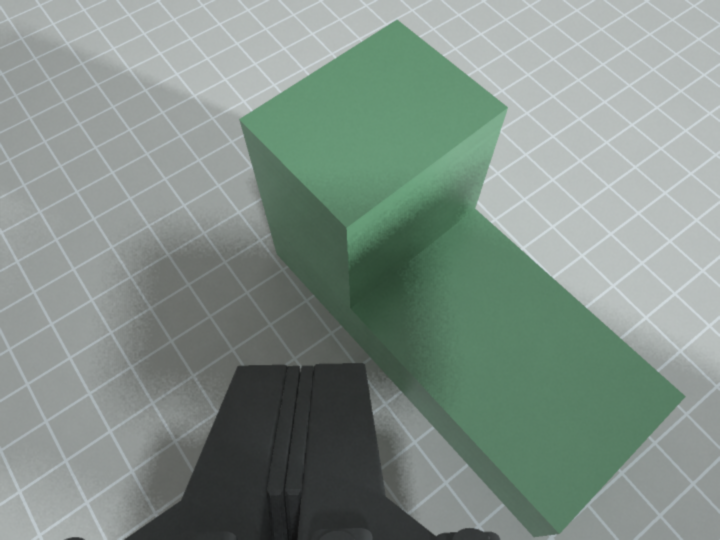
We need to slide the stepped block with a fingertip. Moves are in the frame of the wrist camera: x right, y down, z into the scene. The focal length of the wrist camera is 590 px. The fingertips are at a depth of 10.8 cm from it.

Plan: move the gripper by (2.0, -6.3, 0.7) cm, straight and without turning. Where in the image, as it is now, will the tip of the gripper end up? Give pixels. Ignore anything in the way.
(412, 76)

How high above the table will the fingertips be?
4.6 cm

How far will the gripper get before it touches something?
About 1.9 cm

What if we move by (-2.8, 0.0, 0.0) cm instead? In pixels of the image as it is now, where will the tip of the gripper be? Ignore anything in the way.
(152, 408)
